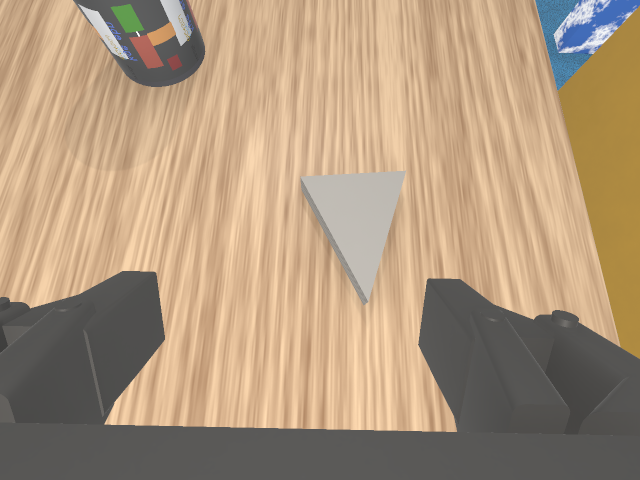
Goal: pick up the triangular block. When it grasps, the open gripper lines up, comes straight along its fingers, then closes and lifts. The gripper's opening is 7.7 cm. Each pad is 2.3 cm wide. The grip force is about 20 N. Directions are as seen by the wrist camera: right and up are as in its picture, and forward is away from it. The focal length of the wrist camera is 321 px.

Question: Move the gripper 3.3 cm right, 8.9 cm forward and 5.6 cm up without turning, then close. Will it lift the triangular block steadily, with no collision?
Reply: No

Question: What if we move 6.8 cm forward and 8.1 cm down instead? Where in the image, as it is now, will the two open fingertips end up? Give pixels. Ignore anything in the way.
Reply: (227, 439) and (379, 442)

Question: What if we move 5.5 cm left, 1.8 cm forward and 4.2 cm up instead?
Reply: (28, 175) and (250, 181)

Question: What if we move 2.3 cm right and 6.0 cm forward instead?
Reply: (271, 281) and (430, 284)

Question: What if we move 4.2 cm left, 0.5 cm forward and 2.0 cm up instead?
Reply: (34, 238) and (283, 244)
